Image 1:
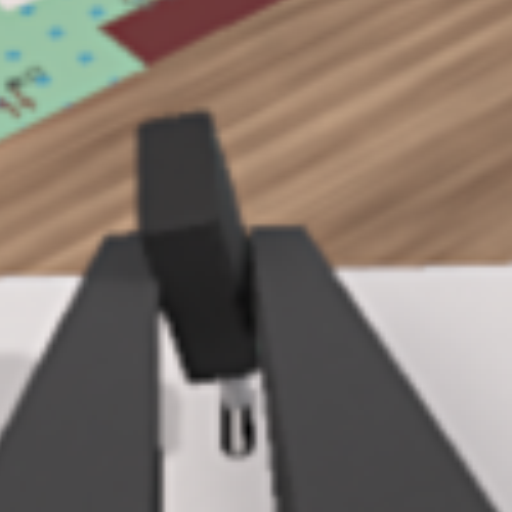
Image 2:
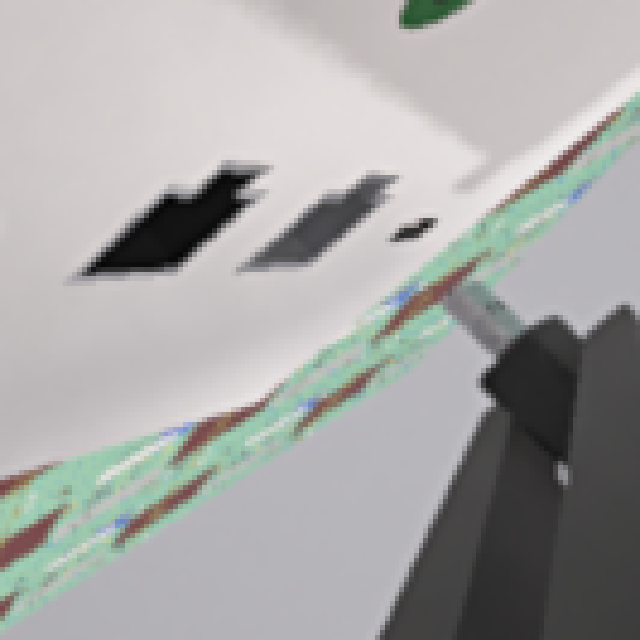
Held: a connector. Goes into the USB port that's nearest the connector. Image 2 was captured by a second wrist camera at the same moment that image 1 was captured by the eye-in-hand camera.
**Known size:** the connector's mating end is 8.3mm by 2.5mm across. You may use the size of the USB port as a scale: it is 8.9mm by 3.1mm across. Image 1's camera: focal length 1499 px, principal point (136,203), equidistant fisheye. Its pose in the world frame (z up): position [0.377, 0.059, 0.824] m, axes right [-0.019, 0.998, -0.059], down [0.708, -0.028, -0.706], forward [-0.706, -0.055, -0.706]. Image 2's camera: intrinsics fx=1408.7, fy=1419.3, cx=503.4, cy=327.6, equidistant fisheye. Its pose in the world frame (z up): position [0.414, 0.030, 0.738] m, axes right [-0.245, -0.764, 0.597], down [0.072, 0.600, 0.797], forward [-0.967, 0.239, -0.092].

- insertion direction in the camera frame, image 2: [-0.60, -0.80, 0.09]
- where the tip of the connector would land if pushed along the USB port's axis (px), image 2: (413,230)
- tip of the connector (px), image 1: (236,374)
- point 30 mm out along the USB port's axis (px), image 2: (620,508)
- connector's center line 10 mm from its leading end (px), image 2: (542,370)
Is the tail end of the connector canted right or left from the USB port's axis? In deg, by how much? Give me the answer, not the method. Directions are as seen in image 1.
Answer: 10° left
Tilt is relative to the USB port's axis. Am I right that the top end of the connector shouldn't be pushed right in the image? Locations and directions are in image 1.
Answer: No
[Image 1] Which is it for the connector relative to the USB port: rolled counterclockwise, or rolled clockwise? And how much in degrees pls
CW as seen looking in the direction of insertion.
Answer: 2° counterclockwise
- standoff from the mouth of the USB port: 6.7 mm
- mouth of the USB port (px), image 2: (413,230)
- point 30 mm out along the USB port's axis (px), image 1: (233,181)
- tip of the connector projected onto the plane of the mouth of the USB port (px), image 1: (237,420)
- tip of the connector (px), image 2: (458,291)
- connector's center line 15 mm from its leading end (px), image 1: (201,257)
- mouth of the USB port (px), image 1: (237,418)
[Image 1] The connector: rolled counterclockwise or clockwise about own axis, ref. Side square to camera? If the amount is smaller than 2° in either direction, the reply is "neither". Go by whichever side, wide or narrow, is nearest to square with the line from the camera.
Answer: clockwise
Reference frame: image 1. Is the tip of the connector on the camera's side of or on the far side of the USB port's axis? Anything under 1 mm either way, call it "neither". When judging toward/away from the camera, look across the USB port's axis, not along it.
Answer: neither
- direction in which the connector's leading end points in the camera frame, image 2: [-0.73, -0.68, 0.11]
